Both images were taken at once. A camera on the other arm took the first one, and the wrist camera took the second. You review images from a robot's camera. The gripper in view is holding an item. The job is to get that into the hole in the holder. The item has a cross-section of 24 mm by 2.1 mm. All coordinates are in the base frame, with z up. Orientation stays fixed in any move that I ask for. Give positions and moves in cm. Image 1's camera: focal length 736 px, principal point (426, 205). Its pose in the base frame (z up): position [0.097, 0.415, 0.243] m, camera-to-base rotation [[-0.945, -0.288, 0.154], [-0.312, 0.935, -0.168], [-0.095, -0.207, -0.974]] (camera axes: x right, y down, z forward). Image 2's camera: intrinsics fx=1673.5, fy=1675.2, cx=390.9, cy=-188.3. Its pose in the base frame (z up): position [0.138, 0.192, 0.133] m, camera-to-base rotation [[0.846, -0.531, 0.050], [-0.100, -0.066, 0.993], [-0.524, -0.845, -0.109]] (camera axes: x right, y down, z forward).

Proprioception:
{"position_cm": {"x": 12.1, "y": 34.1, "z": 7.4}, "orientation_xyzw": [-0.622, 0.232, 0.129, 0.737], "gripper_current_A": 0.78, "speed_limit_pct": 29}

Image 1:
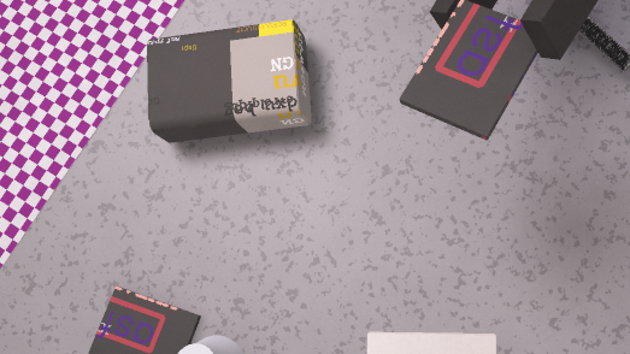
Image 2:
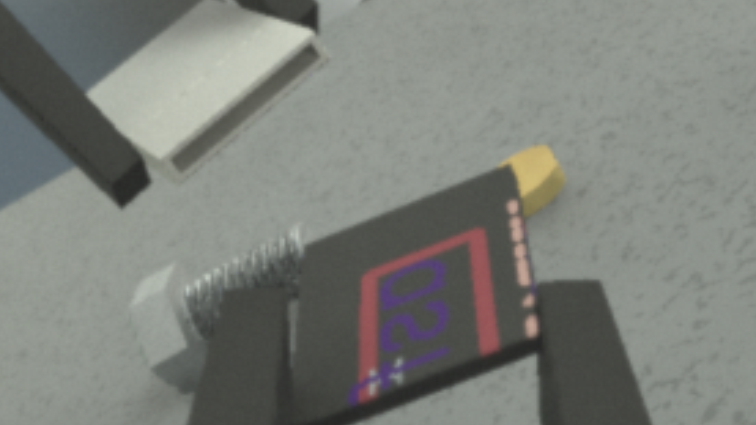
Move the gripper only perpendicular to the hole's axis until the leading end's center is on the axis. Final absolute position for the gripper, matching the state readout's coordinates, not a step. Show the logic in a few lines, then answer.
Now at {"x": 12.1, "y": 34.1, "z": 7.4}
Move by {"x": 0.1, "y": 0.0, "z": 0.3}
x: 12.1 + 0.1 = 12.2
y: 34.1 + 0.0 = 34.1
z: 7.4 + 0.3 = 7.7
So: {"x": 12.2, "y": 34.1, "z": 7.7}
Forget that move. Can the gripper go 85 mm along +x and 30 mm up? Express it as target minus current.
{"x": 8.5, "y": 0.0, "z": 3.0}
